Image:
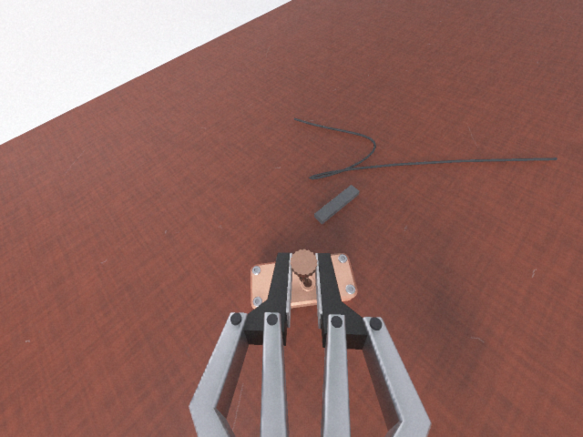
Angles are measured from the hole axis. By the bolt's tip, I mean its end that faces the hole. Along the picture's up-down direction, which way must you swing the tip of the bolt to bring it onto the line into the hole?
Upward
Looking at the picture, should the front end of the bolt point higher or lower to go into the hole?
higher
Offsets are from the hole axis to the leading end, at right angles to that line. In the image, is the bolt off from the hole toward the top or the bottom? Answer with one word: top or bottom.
bottom
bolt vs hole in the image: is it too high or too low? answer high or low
low
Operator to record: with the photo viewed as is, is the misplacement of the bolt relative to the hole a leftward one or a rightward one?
Leftward
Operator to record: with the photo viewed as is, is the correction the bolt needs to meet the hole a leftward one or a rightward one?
Rightward
